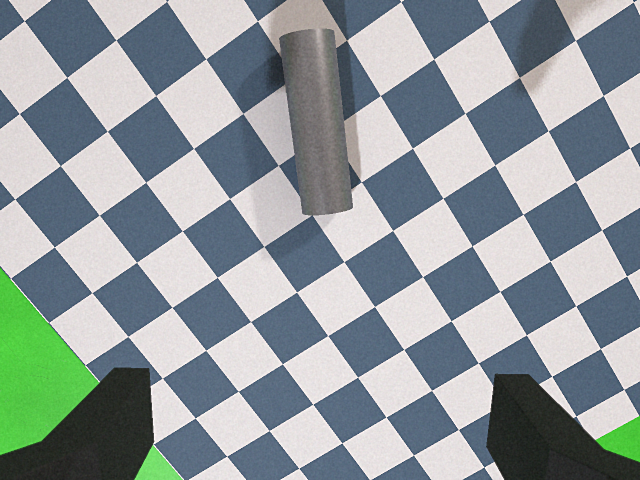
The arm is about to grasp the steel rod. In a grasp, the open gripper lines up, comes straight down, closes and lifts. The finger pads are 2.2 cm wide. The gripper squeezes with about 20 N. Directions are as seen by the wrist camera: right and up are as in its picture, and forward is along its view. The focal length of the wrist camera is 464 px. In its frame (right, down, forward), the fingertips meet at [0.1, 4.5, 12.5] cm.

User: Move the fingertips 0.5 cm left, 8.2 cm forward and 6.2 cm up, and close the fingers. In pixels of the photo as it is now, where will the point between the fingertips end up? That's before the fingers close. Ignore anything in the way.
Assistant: [309, 202]

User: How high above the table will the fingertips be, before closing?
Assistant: 1.0 cm

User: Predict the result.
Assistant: It's held firmly, and lifts cleanly.
